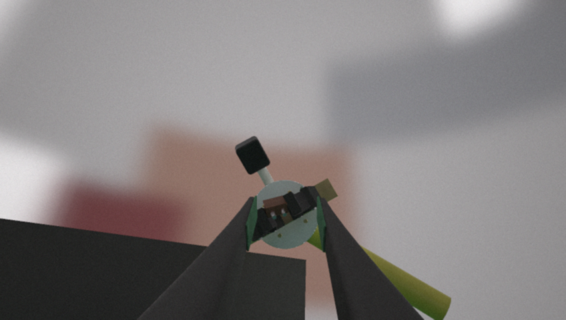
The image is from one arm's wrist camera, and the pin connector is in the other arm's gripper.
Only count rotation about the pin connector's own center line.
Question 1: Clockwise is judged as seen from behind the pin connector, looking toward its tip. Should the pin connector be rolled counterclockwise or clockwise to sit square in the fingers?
clockwise
